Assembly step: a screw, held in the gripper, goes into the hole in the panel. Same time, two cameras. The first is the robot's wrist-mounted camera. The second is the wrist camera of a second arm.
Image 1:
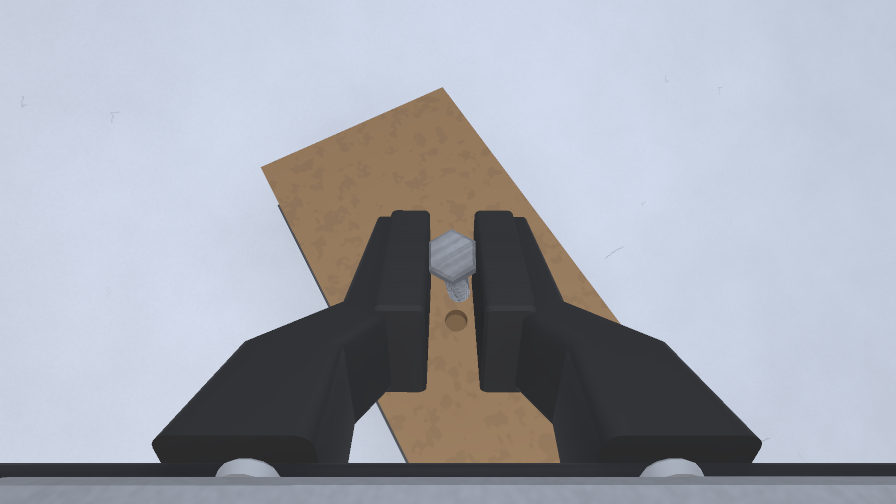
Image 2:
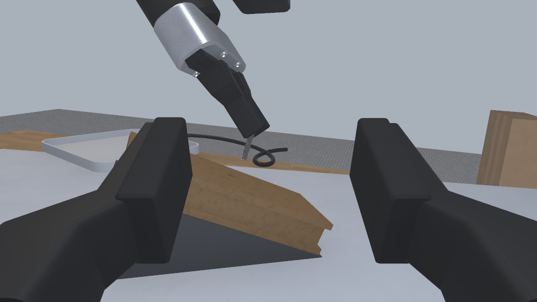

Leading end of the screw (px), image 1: (458, 291)
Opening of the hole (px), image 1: (456, 320)
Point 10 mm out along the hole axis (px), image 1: (457, 308)
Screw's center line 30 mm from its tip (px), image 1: (451, 254)
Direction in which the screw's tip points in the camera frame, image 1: [0.06, 0.29, 0.96]
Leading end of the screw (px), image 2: (243, 160)
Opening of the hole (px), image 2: (231, 176)
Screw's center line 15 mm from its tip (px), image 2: (249, 139)
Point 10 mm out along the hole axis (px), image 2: (237, 163)
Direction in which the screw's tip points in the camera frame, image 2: [-0.30, 0.95, 0.02]
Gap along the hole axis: 13.6 mm
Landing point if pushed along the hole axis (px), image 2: (235, 177)
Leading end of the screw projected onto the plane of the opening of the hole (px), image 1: (457, 310)
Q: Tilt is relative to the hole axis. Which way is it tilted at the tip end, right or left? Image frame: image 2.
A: right
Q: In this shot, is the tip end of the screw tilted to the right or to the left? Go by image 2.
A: It's tilted to the right.
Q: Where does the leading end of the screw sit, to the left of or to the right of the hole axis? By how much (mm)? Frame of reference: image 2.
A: Right, 2.6 mm
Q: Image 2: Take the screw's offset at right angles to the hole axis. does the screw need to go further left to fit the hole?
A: yes
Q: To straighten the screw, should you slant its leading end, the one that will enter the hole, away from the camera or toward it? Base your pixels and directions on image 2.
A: away
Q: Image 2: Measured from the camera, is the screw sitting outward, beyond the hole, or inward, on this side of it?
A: Inward
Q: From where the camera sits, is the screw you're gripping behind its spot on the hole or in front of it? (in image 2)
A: In front
